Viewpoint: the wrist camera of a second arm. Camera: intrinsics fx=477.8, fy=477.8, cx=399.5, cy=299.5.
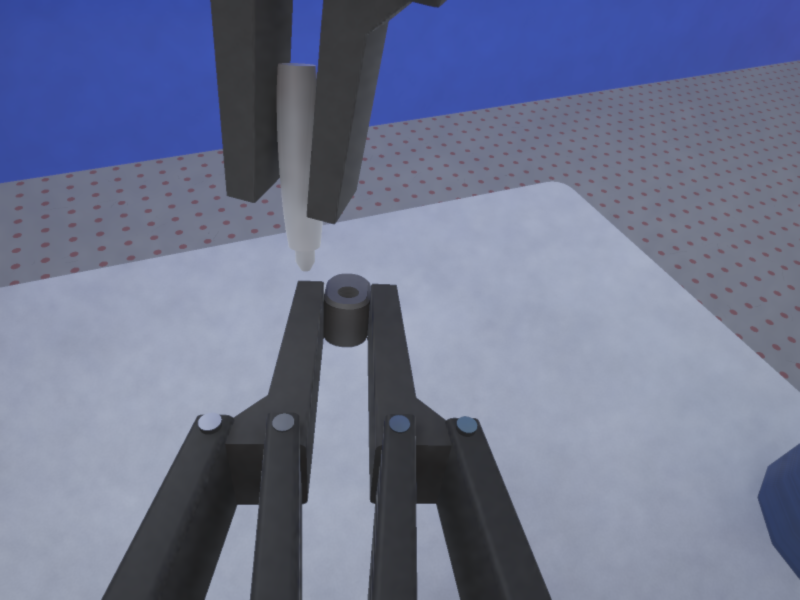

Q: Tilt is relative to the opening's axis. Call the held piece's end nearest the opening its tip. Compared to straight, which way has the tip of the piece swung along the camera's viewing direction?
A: Toward the camera
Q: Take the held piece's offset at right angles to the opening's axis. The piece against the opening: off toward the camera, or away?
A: away
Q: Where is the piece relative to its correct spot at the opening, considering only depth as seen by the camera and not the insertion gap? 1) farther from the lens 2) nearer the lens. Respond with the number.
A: 1
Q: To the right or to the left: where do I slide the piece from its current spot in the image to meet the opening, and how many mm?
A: To the right, 13.4 mm
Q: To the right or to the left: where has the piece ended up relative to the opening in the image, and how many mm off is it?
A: To the left, 13.4 mm
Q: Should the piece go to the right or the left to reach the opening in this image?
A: The right
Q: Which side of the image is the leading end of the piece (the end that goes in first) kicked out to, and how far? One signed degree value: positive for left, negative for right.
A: -2°
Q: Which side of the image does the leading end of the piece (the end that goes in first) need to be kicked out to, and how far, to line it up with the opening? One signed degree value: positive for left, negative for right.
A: 2°
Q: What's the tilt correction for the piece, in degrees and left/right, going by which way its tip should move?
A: 2° left
